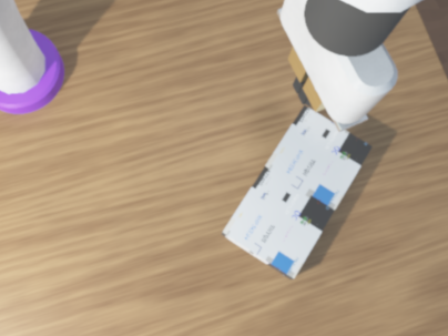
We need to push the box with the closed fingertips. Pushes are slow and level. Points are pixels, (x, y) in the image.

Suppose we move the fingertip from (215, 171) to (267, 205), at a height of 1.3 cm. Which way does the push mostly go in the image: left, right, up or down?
right

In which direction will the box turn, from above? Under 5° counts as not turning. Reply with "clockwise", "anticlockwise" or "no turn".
anticlockwise
